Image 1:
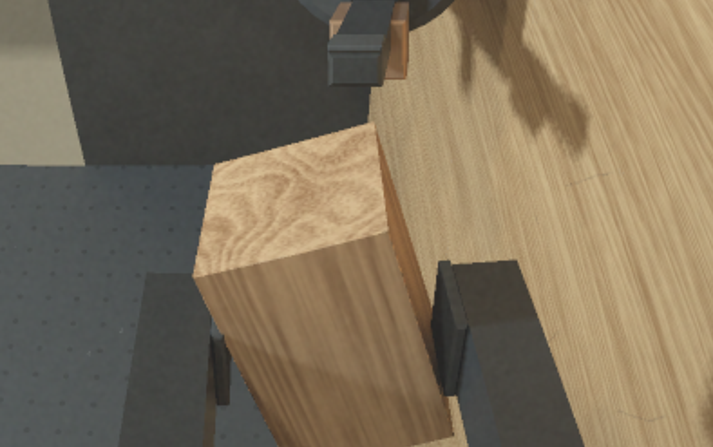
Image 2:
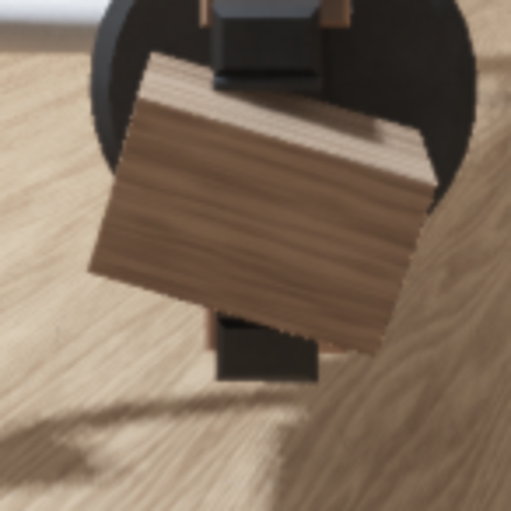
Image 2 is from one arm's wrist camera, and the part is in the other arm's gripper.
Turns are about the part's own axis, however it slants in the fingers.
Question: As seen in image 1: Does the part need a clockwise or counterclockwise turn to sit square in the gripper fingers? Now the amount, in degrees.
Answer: 17° clockwise
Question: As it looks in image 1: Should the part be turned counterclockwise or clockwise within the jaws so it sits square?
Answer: Clockwise
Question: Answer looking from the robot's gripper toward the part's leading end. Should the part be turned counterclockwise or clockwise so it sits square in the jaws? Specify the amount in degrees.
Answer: 17° clockwise
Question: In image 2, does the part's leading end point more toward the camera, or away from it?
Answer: Toward
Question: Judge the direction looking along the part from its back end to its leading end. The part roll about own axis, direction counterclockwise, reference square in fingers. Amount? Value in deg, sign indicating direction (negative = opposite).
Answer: 17
